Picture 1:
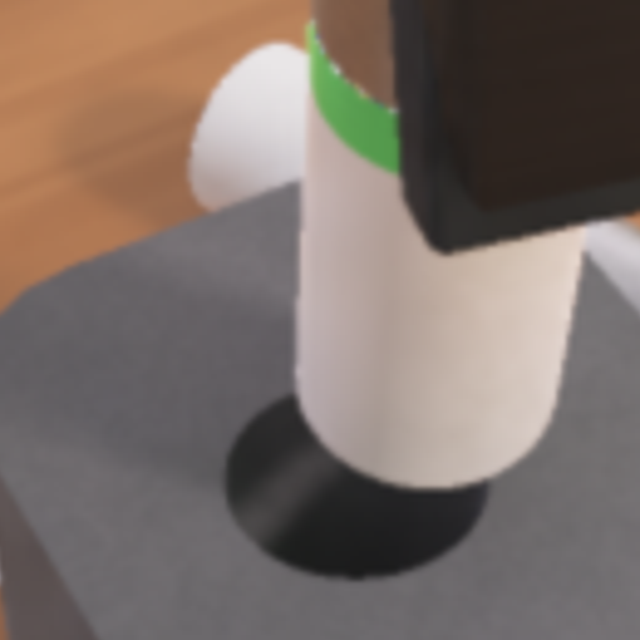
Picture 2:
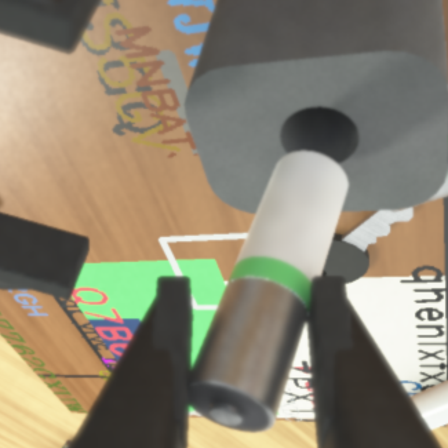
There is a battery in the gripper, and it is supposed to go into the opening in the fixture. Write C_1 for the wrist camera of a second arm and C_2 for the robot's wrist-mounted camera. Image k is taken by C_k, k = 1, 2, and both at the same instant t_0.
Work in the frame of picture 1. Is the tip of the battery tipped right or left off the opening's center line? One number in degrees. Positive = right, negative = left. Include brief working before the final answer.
Tip at (425, 381)
10 mm back along its center line: (437, 274)
If it were straight, that would be at (427, 251)
The difference has a component of 10.0 px right
At about 19.22 px/mm, that's 10.0 / 19.22 = 0.5 mm
Its rear end leans asin(0.5 / 10) = 3° that way, so its tip points left
So: -3
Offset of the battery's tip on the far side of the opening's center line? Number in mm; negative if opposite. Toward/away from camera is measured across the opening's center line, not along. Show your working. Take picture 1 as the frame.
Picture 1: tip at (425, 381), opening at (356, 476)
Picture 2: tip at (311, 178), opening at (319, 138)
Let g be the gap along the axis, d the offset away from picture 1's camera, and s the offset to the right in picture 1
s ≈ 3.9 mm
In picture 1 it looks 5.2 mm out along the axis: 0.66 g + 0.75 d - 0.01 s = 5.2
In picture 2 it looks -0.6 mm across the axis (right is positive): 0.96 d - 0.29 s = -0.6
Solving: g = 7.3 mm, d = 0.6 mm
So: +0.6
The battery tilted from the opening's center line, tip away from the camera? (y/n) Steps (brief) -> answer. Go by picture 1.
If it were straight, the battery would be seen about 43° from end-on
It's seen about 34° from end-on
Its rear end leans 43 - 34 = 9° towards the camera, so its tip points away from the camera
So: yes
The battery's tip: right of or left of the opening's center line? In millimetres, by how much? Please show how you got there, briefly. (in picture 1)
Tip at (425, 381), opening at (356, 476)
Gap along the axis ≈ 7.4 mm
Pushed straight in, it lands at (424, 469)
Its miss has a component of 68.3 px right
Scale that way ≈ 17.52 px/mm
Offset = 68.3 / 17.52 = 3.9 mm
So: 3.9 mm right
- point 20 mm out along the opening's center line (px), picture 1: (351, 222)
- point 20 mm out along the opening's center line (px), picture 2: (310, 213)
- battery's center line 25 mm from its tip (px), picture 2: (274, 278)
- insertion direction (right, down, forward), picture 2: [0.16, -0.76, 0.63]
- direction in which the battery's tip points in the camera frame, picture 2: [0.32, -0.74, 0.60]
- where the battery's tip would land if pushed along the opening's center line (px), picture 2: (314, 152)
